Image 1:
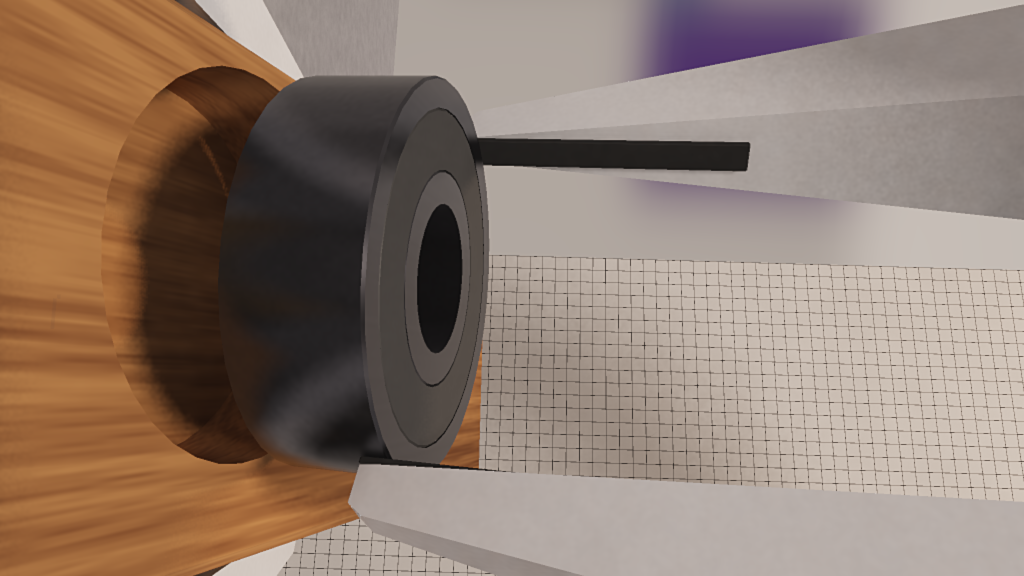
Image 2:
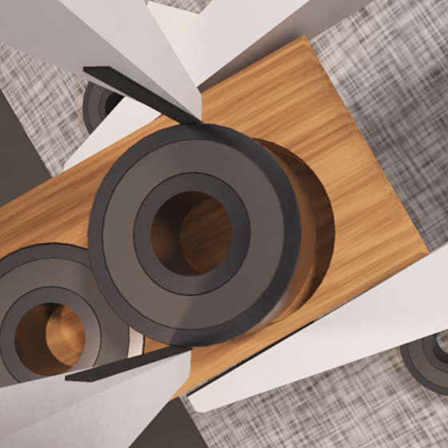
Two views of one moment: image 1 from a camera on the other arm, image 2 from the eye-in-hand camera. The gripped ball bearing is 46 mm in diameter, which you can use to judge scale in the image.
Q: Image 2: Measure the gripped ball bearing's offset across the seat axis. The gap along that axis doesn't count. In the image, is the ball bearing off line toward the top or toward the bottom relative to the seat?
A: Toward the bottom
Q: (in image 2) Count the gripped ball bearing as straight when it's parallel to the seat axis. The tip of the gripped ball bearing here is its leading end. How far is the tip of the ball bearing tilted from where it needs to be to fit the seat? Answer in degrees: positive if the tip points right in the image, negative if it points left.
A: +6°
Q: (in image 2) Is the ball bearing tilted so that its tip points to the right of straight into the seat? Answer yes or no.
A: yes
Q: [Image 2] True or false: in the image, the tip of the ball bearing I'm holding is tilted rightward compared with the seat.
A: True
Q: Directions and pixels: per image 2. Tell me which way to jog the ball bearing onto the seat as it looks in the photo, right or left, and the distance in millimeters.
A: Right, 3.2 millimeters
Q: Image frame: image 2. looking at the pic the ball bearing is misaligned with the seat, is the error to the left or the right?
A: to the left
